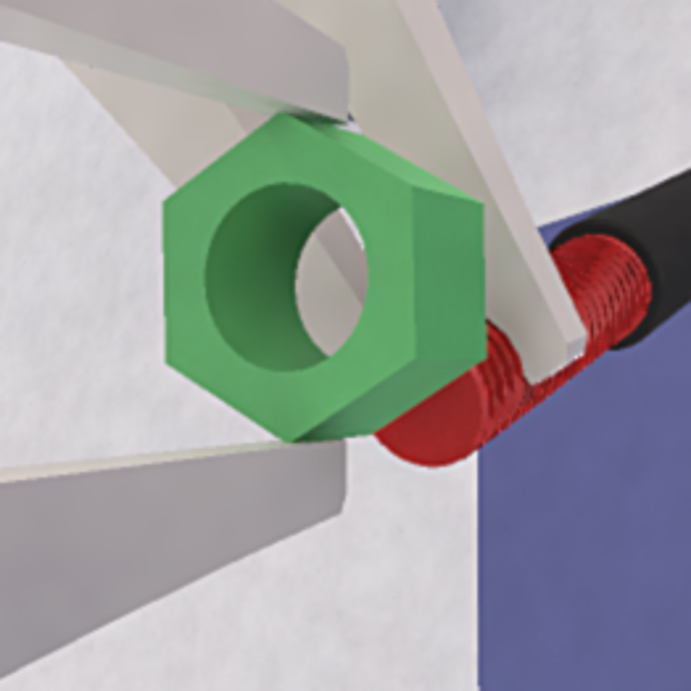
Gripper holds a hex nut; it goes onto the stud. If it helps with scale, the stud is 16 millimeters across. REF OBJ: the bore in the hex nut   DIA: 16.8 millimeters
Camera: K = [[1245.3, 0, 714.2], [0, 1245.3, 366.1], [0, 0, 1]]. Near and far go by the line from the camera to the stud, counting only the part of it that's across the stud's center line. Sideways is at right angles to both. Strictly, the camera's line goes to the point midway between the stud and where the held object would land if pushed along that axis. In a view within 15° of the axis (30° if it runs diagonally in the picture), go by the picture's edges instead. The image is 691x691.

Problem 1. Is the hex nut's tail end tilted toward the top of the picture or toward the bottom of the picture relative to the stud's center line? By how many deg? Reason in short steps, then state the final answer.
Leading end at [368, 285]
10 mm back along its center line: [308, 279]
If it were straight, that would be at [310, 310]
The difference has a component of 28.0 px toward the top of the picture
At about 11.15 px/mm, that's 28.0 / 11.15 = 2.5 mm
Its tail end leans asin(2.5 / 10) = 14° that way, so its leading end points toward the bottom of the picture
=> 14 degrees up
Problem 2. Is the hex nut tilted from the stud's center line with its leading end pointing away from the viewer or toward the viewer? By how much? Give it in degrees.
7 degrees away
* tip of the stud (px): [419, 400]
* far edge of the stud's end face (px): [368, 426]
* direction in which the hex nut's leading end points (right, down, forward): [0.28, -0.01, 0.96]
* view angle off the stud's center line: 35 degrees
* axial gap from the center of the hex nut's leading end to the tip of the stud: 4.2 mm
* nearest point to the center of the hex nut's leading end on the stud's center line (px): [398, 413]
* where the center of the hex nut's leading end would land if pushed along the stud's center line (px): [390, 276]
